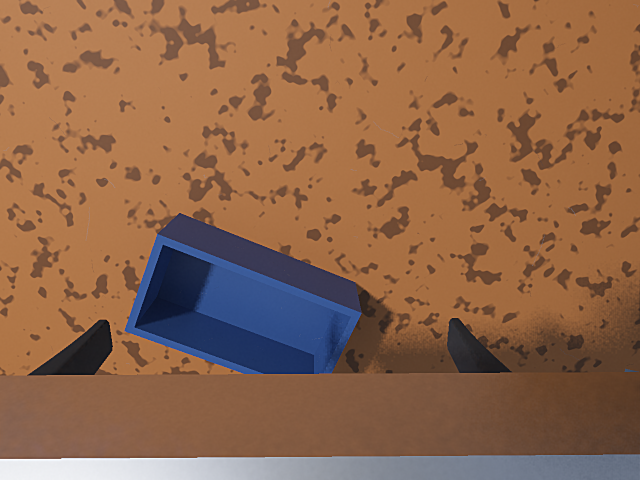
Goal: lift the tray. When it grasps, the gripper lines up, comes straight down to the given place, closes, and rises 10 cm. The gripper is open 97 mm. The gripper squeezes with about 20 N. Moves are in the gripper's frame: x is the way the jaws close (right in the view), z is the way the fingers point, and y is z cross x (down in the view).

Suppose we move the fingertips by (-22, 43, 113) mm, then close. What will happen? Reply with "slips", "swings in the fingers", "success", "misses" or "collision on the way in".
collision on the way in

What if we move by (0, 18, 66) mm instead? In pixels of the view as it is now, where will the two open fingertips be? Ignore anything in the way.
(178, 297) and (404, 296)

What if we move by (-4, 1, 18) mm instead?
(121, 310) and (421, 308)
